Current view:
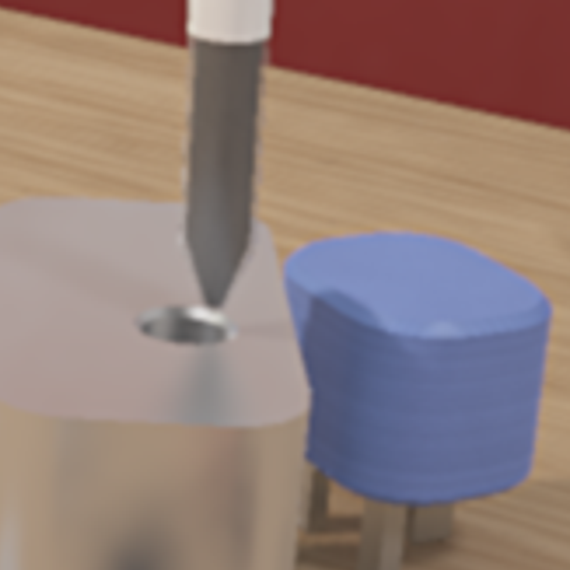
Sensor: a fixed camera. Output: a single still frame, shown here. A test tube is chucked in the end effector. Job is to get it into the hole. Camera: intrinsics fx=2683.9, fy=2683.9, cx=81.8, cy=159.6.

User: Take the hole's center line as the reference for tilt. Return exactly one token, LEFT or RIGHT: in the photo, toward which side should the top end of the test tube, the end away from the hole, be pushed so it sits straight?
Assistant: RIGHT

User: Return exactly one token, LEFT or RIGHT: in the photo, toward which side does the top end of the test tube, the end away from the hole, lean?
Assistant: LEFT

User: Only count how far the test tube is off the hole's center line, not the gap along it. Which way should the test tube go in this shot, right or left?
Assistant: It should go left.
